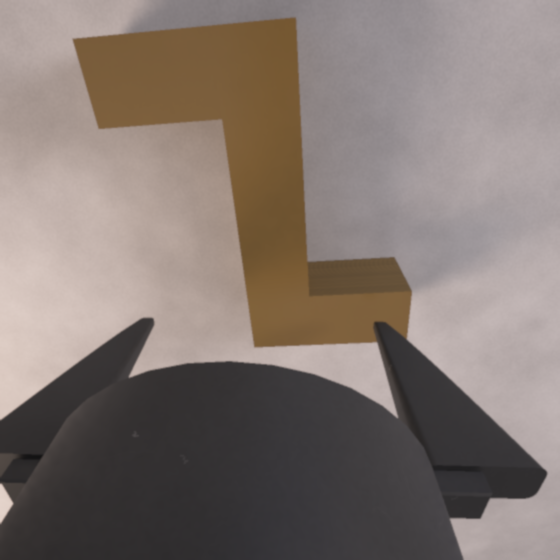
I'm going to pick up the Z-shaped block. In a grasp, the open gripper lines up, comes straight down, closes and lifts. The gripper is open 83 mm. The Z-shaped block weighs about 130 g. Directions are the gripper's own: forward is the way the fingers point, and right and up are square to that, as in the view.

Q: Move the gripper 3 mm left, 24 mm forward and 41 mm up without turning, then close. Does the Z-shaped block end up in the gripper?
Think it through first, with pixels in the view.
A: Open fingertips: (148, 195) and (366, 197)
Their height above the table: 17 mm
Way in: clear.
The fingers overlap it by 13 mm from their tips.
Width at the pads: 24 mm
Once gripped, the pads press on it about 5° from head-on.
Weight: about 130 g
Center of mass: (272, 204), 4 mm horizontally from the middle of where it's gripped
The pads can hold that.
Answer: Yes

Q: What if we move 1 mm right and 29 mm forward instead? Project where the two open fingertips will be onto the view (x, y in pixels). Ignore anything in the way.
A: (175, 283) and (362, 286)

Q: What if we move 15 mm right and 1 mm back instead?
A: (191, 323) and (413, 327)

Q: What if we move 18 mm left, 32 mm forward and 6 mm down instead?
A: (140, 289) and (320, 292)

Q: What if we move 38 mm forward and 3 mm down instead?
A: (180, 278) and (357, 281)

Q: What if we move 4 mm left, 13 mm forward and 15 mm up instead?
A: (147, 270) and (361, 273)

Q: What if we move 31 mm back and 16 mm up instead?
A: (112, 337) and (399, 343)

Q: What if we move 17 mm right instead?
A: (198, 322) and (419, 326)
